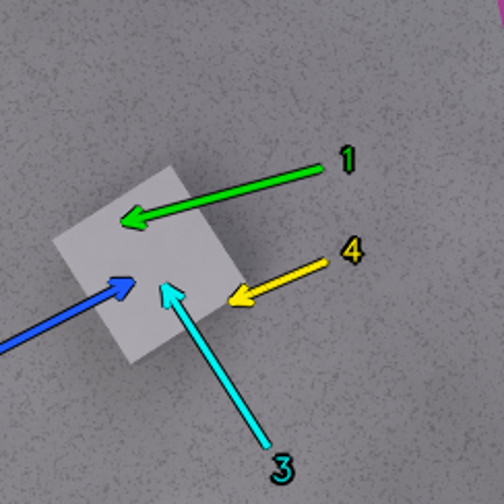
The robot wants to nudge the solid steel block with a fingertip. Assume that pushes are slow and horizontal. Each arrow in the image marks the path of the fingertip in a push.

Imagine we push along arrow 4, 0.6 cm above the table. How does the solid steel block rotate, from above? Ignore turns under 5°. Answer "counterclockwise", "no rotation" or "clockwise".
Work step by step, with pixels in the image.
The push goes from [324, 262] to [232, 301].
In the image, it goes mostly left.
The center of mass is at [154, 268].
The push's line passes below the center of mass.
Pushing left, below the center of mass, turns it clockwise.
Answer: clockwise
